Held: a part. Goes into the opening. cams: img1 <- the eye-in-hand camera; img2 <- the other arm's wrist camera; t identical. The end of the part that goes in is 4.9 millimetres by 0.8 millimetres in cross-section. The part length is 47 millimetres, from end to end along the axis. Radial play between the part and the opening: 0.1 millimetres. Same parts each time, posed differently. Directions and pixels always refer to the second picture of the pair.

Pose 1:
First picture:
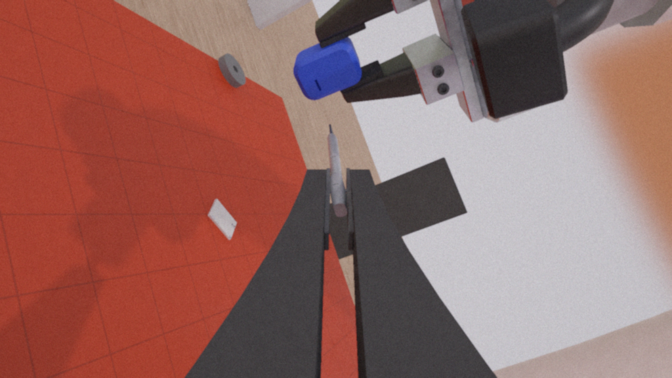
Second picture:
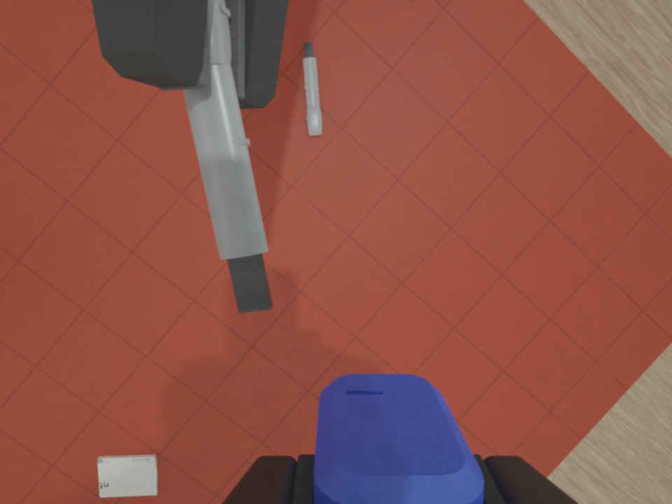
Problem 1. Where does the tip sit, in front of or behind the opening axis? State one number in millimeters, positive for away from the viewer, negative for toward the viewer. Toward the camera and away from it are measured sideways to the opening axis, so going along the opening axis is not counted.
+1.7

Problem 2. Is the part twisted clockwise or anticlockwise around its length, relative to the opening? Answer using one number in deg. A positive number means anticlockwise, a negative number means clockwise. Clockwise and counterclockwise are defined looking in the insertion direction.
-10

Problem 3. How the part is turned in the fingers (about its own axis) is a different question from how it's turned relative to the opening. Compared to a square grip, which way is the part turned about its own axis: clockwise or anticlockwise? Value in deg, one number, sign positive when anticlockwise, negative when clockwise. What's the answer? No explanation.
+13

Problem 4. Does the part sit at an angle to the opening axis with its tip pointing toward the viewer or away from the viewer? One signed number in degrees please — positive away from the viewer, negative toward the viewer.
-1
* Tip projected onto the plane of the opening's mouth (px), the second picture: [258, 390]

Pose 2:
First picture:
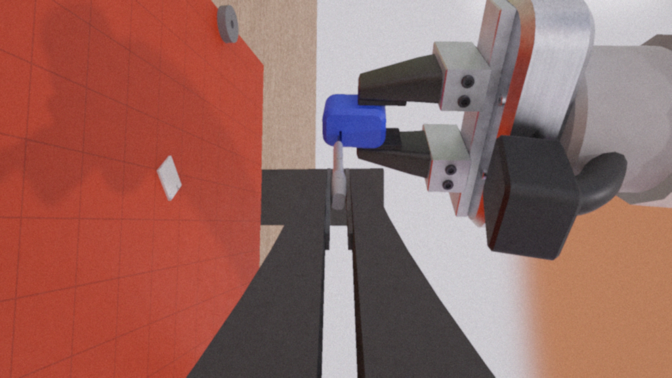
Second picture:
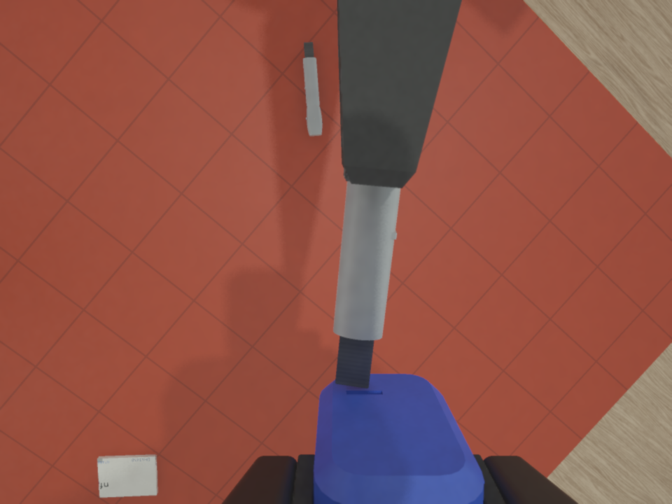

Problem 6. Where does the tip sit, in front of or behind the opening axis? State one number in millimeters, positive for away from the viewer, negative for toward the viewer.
+1.0

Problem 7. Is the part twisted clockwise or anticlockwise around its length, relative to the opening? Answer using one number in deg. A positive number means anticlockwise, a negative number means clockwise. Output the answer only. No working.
-6

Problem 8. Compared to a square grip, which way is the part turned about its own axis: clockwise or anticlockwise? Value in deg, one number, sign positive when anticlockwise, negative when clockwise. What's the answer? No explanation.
-6

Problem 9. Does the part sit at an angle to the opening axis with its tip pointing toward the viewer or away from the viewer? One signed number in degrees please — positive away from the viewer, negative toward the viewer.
+3
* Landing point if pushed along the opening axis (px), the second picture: [351, 388]

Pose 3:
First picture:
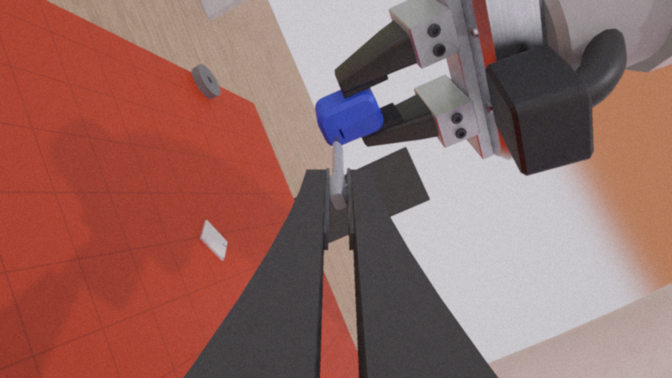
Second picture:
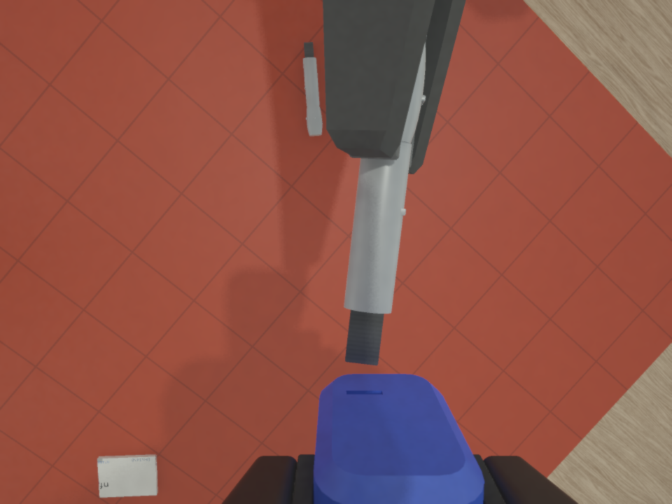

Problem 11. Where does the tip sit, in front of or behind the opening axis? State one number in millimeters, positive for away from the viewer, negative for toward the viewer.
+2.4

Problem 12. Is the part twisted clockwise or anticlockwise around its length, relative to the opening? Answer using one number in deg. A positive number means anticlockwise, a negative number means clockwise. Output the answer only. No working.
-2

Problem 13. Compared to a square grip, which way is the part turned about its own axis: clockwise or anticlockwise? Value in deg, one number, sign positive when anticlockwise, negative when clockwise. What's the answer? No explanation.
+20

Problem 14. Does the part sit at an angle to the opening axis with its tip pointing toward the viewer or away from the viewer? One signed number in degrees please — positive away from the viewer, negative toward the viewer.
-5
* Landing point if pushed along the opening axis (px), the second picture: [361, 384]

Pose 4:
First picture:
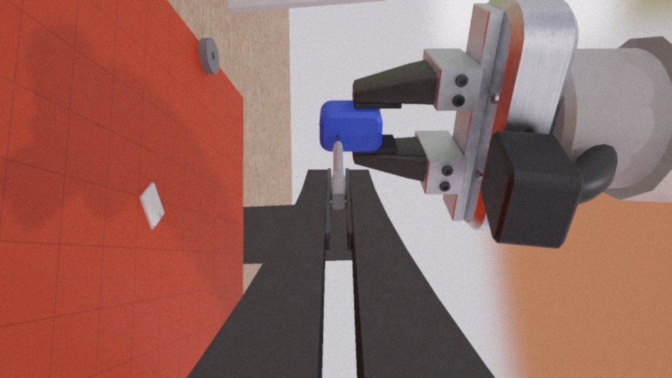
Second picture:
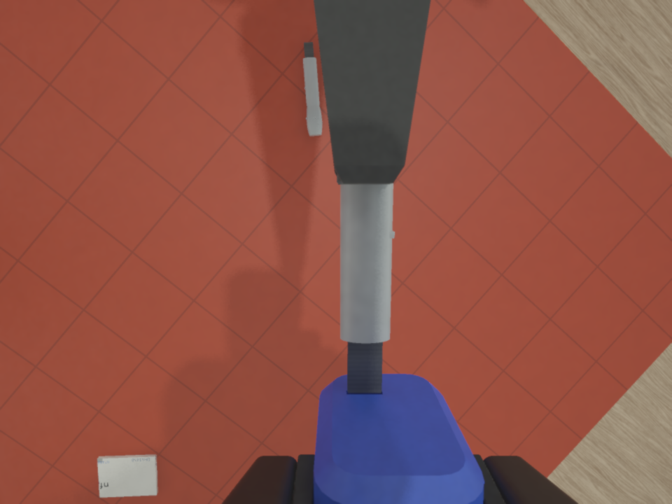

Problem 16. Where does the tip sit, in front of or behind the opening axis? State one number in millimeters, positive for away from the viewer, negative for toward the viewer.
0.0

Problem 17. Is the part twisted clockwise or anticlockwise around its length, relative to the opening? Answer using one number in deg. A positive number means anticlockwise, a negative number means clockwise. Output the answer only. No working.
0

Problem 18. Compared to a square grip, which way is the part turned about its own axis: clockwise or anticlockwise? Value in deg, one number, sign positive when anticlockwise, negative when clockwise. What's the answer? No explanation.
0

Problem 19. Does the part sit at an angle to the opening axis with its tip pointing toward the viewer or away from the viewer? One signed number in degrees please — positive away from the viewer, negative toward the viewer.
0
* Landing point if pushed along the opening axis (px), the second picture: [364, 392]

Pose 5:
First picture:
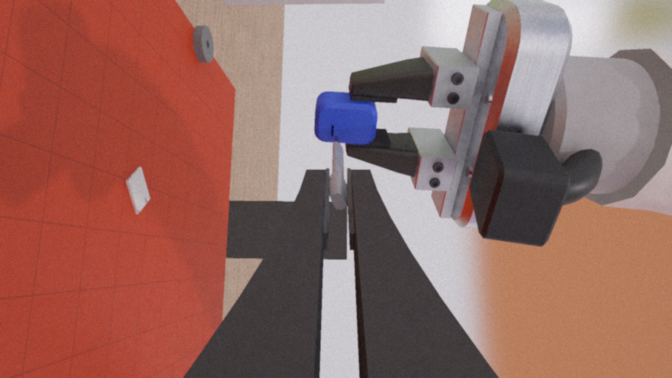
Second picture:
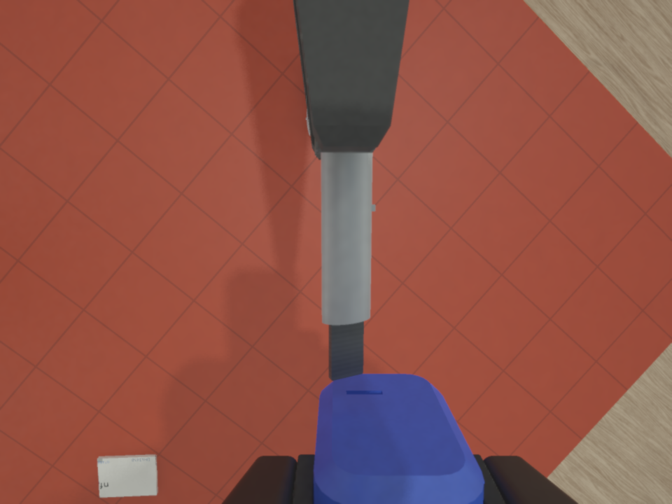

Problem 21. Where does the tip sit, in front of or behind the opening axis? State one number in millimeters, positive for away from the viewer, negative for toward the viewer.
-2.7

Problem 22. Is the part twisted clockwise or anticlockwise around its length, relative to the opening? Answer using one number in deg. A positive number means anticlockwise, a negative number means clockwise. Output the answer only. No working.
+27

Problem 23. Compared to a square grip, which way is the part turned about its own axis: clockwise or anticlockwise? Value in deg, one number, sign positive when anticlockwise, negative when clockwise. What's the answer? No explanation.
+23

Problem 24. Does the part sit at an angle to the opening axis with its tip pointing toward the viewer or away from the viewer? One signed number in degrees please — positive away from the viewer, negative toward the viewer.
0
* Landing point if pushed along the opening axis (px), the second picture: [346, 401]
